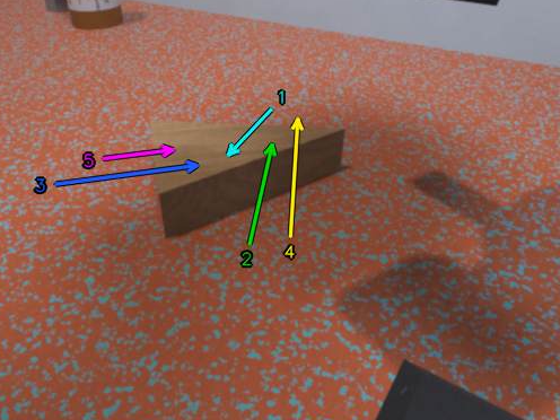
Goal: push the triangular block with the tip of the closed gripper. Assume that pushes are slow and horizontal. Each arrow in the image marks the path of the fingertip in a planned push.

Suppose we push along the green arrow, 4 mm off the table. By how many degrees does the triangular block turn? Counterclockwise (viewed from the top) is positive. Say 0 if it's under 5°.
37
